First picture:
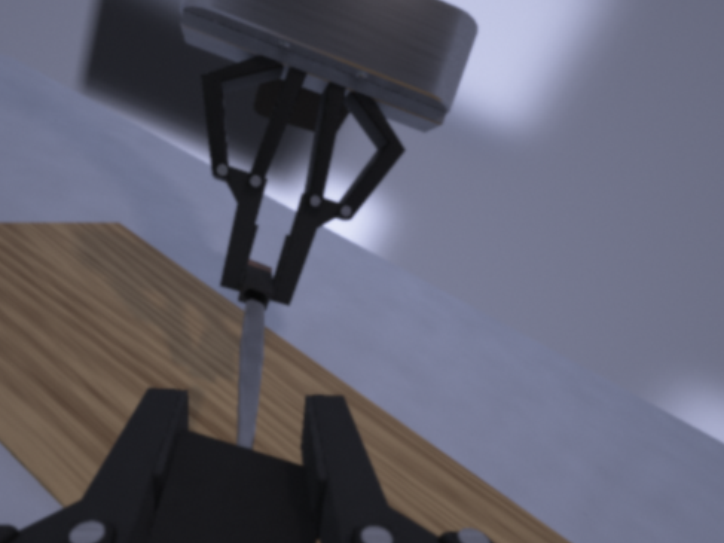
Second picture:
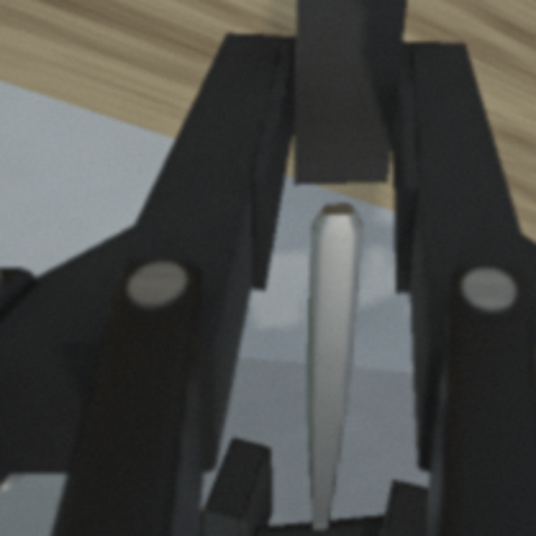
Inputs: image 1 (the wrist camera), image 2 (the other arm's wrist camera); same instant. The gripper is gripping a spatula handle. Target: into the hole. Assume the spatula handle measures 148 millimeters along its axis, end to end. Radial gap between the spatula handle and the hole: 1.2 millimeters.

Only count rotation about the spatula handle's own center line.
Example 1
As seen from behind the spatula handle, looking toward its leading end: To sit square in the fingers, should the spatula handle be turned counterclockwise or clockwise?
counterclockwise
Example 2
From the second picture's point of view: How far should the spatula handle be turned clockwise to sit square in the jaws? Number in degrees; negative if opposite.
18.3
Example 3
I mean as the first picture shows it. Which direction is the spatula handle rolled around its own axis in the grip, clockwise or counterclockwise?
clockwise
